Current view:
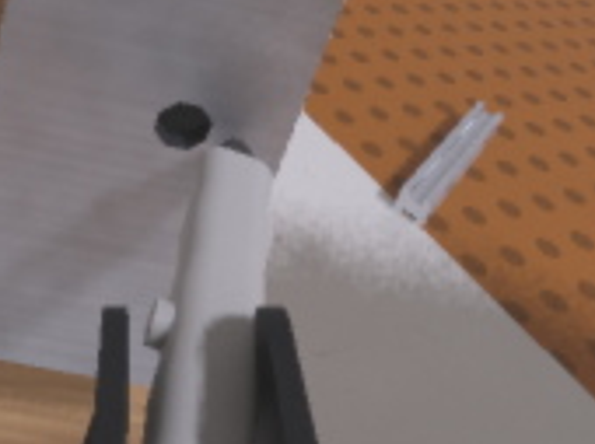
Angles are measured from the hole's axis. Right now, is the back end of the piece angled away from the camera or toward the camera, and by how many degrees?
Toward the camera, 4 degrees

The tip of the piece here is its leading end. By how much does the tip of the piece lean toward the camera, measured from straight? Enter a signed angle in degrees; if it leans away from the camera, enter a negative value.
-4°

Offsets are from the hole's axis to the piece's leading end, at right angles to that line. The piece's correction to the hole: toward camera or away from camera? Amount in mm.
Toward camera, 3 mm.

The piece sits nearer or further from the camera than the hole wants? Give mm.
Further, 3 mm.

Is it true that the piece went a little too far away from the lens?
Yes

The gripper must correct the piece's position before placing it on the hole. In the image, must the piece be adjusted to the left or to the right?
To the left

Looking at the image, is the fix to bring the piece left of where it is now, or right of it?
The fix is to bring it left.

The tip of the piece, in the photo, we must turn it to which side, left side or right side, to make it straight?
left

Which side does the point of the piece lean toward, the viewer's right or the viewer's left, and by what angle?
The viewer's right, 10°
